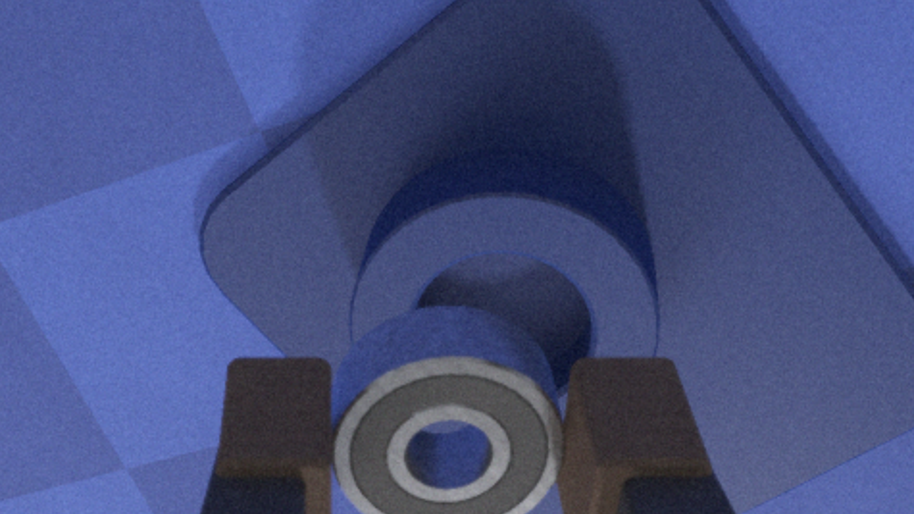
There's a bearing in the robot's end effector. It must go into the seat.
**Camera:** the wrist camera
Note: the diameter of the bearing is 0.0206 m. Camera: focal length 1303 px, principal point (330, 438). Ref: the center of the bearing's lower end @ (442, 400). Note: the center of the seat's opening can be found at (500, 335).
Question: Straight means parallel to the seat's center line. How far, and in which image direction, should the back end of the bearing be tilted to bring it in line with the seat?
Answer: 9.1° to the left

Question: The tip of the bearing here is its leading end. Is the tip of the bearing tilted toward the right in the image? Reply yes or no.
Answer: no

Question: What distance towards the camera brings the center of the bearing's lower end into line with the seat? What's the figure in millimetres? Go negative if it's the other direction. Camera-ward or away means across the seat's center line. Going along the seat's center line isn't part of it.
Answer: -12

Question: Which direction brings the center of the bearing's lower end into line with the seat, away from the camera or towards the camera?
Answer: Away

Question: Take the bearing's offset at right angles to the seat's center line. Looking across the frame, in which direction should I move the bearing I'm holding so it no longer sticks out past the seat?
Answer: To the right.

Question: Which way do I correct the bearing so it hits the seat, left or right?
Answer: right

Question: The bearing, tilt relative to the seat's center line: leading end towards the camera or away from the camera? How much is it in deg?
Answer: Towards, 1.2°
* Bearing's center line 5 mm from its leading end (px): (446, 433)
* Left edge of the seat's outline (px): (412, 325)
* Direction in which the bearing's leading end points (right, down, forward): [0.00, -0.62, 0.79]
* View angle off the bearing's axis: 36.7°
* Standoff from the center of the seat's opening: 31 mm
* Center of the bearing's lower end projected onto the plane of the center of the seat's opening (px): (467, 242)
